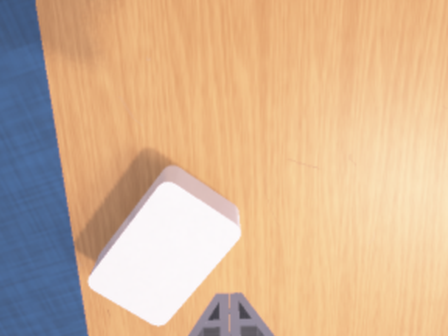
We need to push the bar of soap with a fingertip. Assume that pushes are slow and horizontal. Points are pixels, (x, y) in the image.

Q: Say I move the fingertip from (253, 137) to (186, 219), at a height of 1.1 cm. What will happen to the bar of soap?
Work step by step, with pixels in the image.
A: In the image, it goes mostly down.
The center of mass is at (165, 246).
The push's line passes through the center of mass.
Pushing down, through the center of mass, slides it with almost no turn.
Answer: It slides along with almost no turn.
